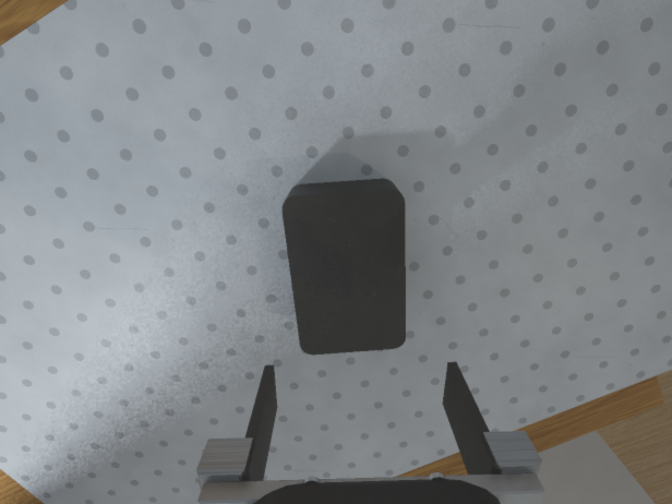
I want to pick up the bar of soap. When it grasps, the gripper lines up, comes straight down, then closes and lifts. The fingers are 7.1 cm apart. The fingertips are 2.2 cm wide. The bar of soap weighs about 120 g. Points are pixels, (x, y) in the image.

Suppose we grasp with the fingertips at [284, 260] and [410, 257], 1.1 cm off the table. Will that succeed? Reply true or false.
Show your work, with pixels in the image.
Way in: clear.
The fingers overlap it by 1.6 cm from their tips.
Width at the pads: 6.1 cm
Once gripped, the pads press on it head-on.
Weight: about 120 g
Center of mass: [347, 268], 0.5 cm horizontally from the middle of where it's gripped
The pads can hold that.
Answer: true
